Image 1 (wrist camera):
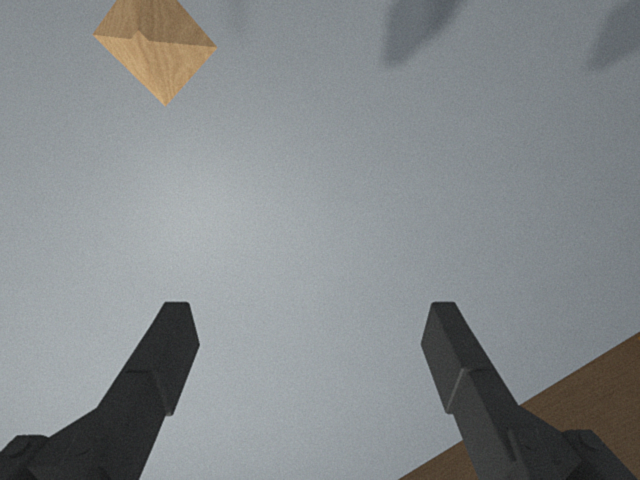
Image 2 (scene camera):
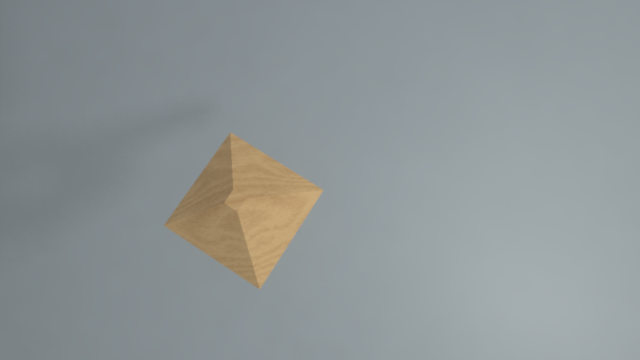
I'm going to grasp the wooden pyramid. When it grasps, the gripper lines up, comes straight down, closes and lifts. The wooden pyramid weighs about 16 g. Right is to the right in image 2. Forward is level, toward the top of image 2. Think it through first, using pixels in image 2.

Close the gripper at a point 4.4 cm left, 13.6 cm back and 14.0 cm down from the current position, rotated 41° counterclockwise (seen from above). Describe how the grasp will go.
Open fingertips: [199, 175] and [368, 283]
Their height above the table: 1.3 cm
Way in: clear.
The fingers overlap it by 0.9 cm from their tips.
They meet a corner or a slope.
That's too steep for friction to hold.
Answer: It slips out of the fingers as they lift.
